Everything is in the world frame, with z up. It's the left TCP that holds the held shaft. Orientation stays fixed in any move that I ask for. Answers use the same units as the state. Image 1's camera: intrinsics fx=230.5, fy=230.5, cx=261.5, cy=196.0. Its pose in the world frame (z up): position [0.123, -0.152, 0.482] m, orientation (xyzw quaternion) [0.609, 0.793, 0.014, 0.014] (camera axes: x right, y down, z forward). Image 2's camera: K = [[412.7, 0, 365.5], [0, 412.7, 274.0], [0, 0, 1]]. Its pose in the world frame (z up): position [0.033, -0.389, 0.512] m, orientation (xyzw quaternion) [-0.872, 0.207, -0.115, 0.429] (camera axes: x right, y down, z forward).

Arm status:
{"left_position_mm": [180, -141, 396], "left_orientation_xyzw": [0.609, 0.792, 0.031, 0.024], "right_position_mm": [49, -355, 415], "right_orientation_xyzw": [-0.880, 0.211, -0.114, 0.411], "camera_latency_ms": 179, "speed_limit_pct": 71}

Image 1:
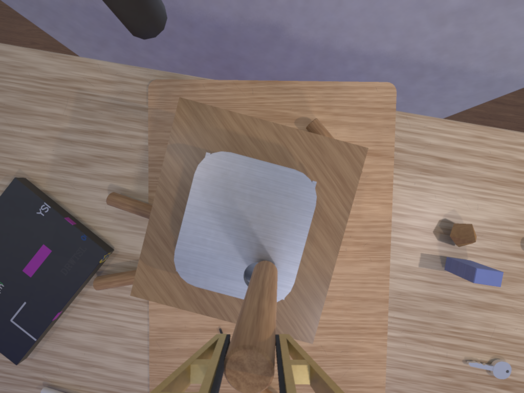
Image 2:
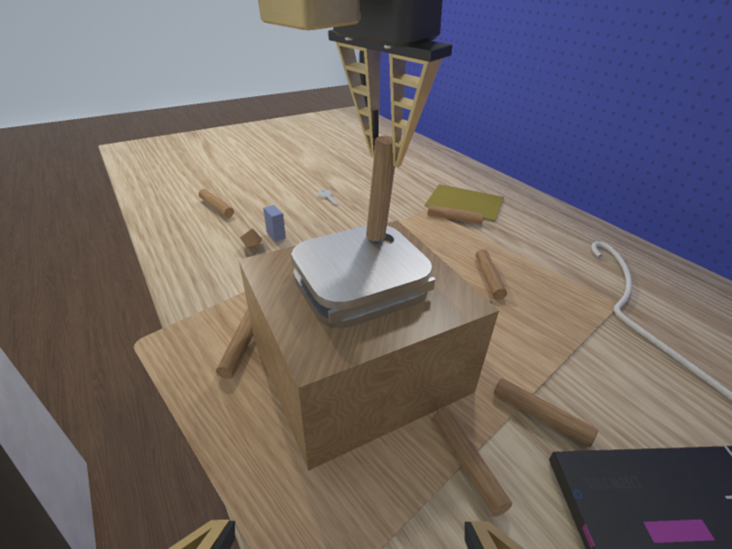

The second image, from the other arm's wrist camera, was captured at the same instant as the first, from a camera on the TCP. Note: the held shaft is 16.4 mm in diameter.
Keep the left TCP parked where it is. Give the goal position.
[180, -141, 396]
